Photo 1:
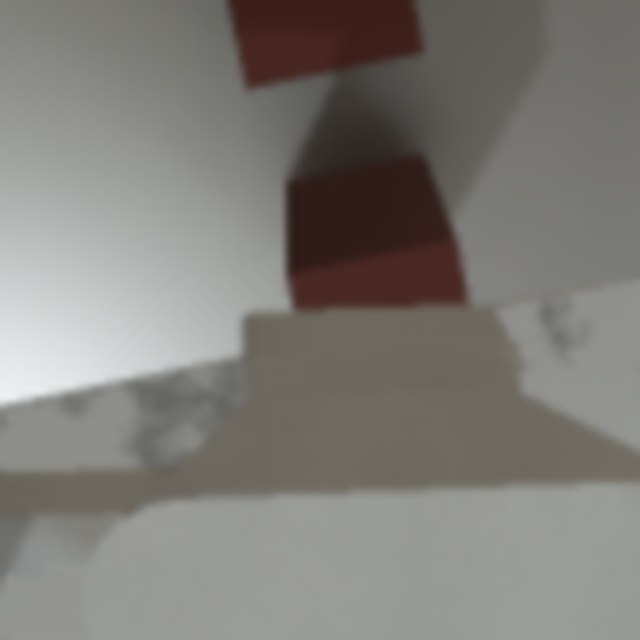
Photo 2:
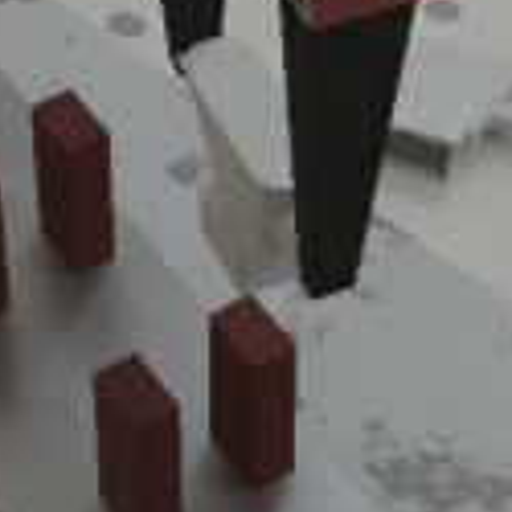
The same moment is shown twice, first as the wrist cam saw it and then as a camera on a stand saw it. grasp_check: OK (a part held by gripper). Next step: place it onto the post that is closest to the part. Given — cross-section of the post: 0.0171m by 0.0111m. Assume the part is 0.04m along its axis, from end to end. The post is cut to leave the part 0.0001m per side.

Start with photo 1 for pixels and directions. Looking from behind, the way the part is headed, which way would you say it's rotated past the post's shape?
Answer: Clockwise.
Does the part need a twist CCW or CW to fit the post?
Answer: It needs a 10.6° twist CCW.
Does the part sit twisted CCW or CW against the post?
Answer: It sits twisted 10.6° CW.
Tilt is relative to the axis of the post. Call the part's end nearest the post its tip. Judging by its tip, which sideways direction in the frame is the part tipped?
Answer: Left
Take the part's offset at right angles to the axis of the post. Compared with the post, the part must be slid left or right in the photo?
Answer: Right
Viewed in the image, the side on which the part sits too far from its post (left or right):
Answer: Left
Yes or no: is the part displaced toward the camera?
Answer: Yes
